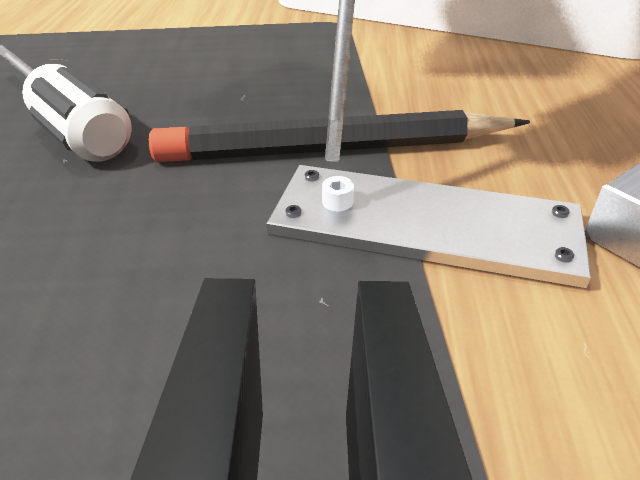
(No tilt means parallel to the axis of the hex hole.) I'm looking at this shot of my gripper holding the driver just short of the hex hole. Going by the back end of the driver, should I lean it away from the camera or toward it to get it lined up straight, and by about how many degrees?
Toward the camera, 24°
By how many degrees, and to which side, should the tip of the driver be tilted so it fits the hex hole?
5° to the right
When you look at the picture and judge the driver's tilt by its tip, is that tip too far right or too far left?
The tip is too far left.
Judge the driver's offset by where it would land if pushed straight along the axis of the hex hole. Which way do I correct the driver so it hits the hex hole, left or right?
right
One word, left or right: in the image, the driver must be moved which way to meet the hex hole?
right
